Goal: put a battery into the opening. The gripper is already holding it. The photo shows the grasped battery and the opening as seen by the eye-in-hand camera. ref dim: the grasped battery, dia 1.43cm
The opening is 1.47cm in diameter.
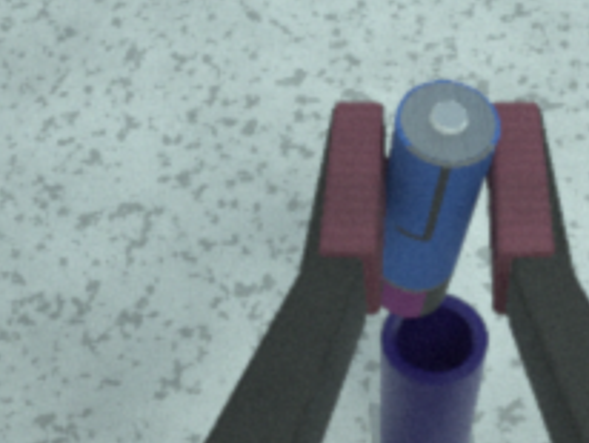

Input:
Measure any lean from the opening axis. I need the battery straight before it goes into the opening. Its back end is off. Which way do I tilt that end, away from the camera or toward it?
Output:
Away from the camera.
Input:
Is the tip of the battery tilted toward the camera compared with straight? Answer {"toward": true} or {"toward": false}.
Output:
{"toward": false}
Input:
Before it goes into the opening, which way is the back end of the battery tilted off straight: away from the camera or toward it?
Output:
The back end is tilted 6° toward the camera.
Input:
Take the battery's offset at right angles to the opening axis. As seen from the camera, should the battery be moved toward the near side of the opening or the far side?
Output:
near
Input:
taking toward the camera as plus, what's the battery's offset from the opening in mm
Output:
-1.9 mm
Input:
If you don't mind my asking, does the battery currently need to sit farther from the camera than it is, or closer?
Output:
closer
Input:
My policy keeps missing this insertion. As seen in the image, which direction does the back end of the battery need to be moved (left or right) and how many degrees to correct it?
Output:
Left, 5 degrees
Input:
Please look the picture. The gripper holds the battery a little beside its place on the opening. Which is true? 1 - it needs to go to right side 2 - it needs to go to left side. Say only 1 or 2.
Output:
1
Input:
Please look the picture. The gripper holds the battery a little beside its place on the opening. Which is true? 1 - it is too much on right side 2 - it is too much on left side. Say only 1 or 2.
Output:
2
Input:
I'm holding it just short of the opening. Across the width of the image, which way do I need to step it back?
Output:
To the right.
